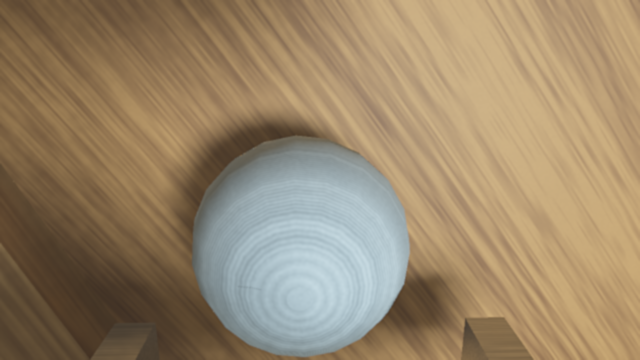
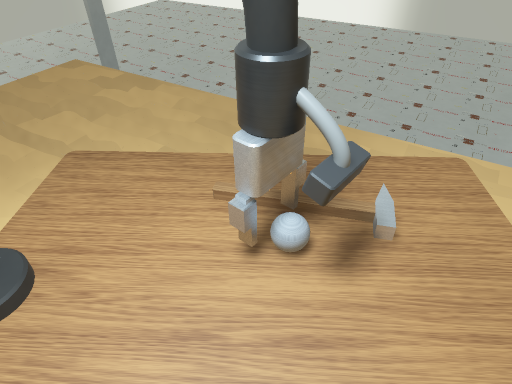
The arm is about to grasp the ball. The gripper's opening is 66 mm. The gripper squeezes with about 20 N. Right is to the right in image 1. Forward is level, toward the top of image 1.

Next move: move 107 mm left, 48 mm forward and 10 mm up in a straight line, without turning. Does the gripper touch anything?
Yes
